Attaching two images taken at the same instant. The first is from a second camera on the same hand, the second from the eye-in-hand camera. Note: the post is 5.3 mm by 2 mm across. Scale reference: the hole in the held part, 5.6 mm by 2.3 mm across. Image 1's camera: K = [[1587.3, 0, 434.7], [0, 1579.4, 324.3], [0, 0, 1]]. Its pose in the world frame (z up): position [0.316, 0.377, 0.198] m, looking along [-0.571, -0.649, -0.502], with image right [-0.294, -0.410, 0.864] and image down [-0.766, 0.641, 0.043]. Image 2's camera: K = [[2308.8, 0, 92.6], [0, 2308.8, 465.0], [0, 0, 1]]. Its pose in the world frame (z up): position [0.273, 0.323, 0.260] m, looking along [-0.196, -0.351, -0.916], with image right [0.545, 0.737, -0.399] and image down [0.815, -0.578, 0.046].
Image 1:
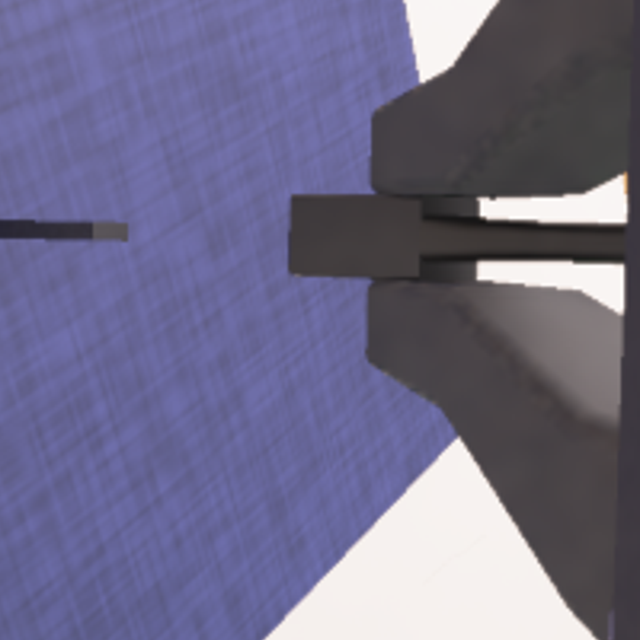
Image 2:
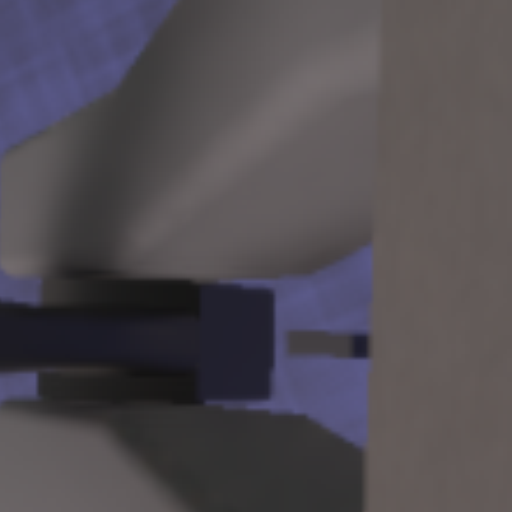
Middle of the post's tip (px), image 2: [318, 344]

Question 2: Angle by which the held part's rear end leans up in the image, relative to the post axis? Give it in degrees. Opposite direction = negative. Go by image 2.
0
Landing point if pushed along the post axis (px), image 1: [110, 231]
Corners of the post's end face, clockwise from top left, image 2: [287, 330], [351, 332], [350, 357], [286, 355]
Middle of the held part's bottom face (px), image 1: [320, 235]
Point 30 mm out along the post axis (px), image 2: [181, 343]
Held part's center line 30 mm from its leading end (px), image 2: [11, 337]
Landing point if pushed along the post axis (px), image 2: [318, 343]
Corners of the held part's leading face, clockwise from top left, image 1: [287, 193], [352, 197], [350, 275], [285, 275]
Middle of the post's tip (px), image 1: [110, 231]
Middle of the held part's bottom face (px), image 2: [199, 342]
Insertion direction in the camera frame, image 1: [-0.86, -0.04, 0.50]
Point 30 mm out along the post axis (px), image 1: [350, 235]
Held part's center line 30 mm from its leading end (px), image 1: [606, 243]

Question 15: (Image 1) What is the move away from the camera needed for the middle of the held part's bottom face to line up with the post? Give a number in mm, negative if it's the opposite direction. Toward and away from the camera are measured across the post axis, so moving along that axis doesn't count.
0
